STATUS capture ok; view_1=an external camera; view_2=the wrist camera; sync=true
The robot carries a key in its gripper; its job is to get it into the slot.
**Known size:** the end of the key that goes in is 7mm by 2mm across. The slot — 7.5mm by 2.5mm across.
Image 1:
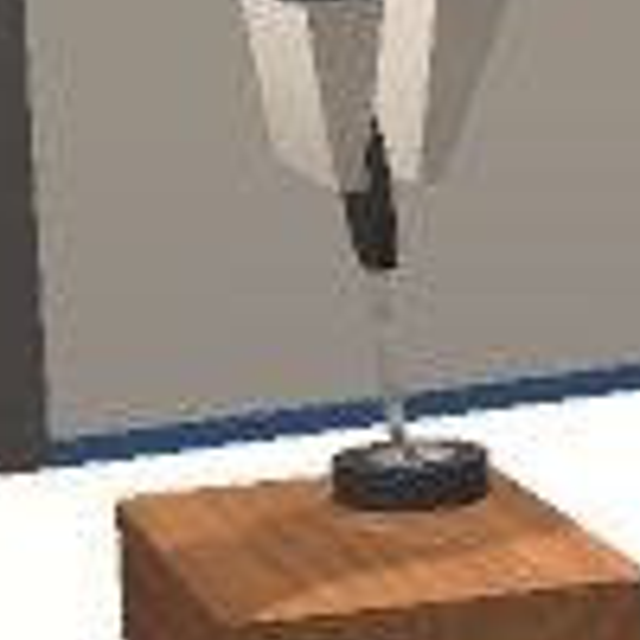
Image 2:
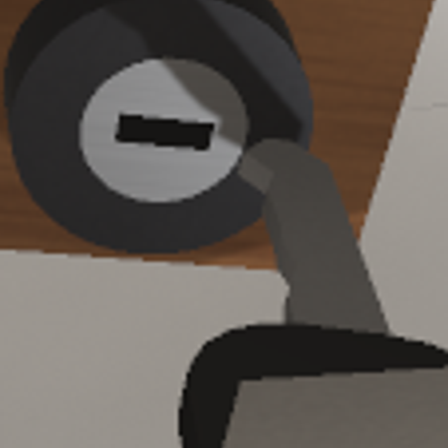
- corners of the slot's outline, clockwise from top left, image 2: (119, 113), (215, 123), (208, 150), (114, 141)
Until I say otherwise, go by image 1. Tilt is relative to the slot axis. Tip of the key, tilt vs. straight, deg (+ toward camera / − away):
-4°
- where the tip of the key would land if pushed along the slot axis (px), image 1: (397, 443)
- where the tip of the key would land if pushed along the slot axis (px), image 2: (276, 149)
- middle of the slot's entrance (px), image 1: (409, 454)
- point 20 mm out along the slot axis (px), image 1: (402, 321)
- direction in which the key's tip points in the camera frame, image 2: [-0.21, -0.65, 0.73]
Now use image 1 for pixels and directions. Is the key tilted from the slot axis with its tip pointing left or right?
right
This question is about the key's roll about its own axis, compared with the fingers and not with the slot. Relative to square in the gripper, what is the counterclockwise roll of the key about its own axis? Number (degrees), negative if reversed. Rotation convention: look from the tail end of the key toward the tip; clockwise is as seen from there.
-23
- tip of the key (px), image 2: (277, 151)
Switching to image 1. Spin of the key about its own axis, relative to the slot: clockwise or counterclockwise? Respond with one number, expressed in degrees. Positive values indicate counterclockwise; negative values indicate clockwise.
-2
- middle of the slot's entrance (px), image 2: (164, 132)
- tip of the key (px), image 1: (397, 441)
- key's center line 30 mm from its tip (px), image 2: (350, 372)
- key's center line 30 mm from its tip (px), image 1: (374, 247)
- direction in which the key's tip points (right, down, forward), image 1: [0.12, 0.99, 0.12]
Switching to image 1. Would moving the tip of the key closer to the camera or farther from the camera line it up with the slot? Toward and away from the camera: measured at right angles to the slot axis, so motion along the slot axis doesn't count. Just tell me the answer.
closer
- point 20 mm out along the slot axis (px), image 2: (205, 292)
